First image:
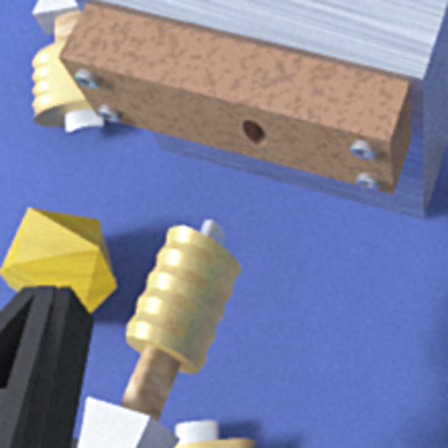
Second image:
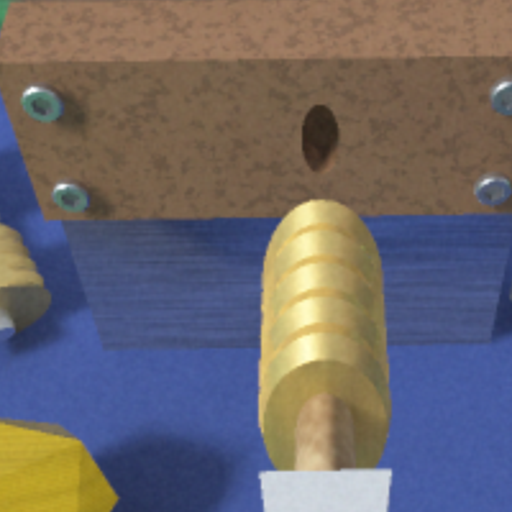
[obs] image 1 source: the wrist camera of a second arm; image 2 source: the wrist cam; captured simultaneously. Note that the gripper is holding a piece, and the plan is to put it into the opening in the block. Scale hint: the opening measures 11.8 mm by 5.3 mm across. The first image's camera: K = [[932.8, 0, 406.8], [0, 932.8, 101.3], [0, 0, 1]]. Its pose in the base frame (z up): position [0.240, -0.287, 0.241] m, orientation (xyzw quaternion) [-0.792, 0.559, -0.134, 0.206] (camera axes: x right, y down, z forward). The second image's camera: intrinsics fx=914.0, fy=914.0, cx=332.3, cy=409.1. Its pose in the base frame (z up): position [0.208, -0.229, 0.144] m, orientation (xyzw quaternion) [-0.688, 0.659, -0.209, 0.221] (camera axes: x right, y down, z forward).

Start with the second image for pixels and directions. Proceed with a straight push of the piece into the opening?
Yes. It's lined up and straight, so slide it straight in.

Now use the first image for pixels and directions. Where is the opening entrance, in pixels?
(254, 132)

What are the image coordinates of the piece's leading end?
(215, 228)

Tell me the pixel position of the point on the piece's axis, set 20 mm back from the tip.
(177, 322)

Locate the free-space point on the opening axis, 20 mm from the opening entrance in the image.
(220, 216)

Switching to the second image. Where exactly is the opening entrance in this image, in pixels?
(320, 140)

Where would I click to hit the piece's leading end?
(322, 257)

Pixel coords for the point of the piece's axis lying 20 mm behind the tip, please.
(324, 384)

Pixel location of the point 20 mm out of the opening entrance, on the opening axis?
(322, 241)

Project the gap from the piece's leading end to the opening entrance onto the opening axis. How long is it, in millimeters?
22.7 mm

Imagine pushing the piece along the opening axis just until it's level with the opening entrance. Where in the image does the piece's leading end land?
(320, 140)

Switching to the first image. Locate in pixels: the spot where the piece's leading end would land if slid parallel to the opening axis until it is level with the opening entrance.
(254, 132)
